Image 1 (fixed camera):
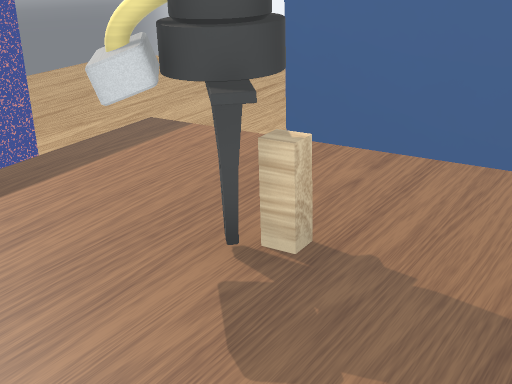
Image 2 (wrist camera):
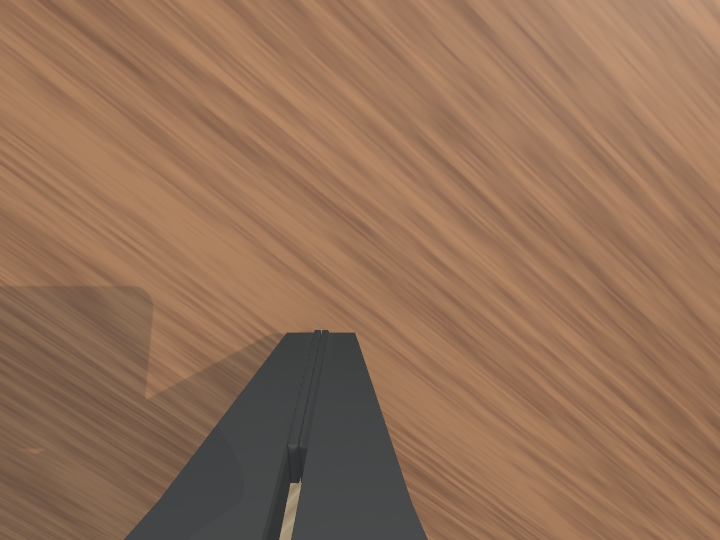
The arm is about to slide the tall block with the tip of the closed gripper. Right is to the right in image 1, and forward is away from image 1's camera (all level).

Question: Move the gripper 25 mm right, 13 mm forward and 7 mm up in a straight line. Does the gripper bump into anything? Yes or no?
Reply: Yes
